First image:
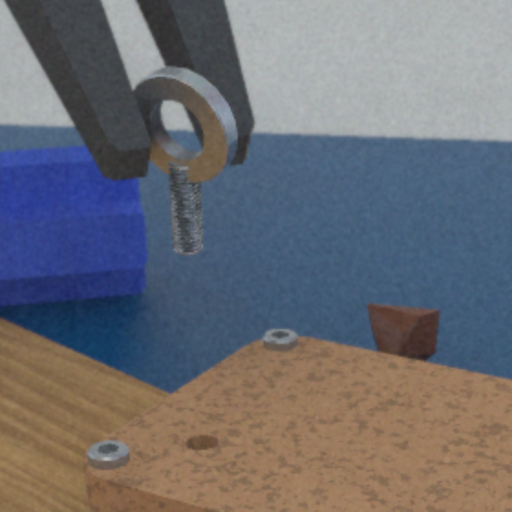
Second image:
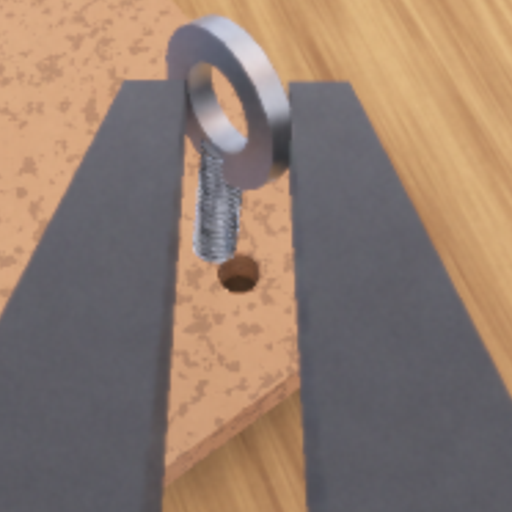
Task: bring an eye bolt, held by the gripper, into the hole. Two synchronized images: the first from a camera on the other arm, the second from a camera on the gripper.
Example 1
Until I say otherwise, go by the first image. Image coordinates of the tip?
(187, 246)
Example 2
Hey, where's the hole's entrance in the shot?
(201, 441)
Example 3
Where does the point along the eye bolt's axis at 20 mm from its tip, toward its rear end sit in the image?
(182, 138)
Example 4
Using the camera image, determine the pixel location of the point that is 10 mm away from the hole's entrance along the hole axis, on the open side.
(198, 385)
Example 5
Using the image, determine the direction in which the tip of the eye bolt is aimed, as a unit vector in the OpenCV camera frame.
[-0.03, 0.77, 0.64]
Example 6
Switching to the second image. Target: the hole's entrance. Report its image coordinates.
(238, 272)
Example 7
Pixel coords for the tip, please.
(214, 247)
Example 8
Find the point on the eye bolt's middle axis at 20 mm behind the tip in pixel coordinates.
(227, 117)
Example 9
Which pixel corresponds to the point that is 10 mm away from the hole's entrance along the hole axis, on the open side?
(239, 238)
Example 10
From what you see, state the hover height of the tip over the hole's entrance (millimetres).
29.6
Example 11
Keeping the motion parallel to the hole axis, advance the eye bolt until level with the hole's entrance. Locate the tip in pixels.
(216, 349)
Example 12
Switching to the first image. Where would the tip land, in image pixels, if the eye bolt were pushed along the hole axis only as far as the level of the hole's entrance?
(197, 412)
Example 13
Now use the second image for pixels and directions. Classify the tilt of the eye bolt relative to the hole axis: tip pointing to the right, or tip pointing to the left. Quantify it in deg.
4 deg left
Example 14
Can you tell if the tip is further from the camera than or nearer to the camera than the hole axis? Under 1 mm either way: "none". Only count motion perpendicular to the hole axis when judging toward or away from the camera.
Nearer
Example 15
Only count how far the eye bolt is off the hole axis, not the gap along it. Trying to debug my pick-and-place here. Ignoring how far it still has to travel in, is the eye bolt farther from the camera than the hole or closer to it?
Closer
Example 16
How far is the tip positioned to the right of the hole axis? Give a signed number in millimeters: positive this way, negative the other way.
-2.9
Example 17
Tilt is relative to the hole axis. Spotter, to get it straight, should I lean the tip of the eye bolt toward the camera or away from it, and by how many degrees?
Away from the camera, 15°
